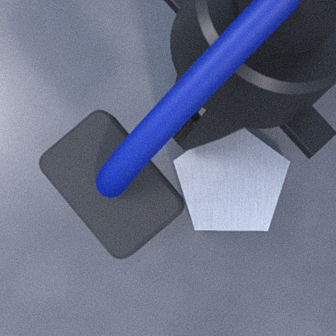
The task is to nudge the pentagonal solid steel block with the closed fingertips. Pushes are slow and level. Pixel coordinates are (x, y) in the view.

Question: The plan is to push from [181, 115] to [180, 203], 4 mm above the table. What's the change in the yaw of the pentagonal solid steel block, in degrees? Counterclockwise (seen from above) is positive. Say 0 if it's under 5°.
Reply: 38
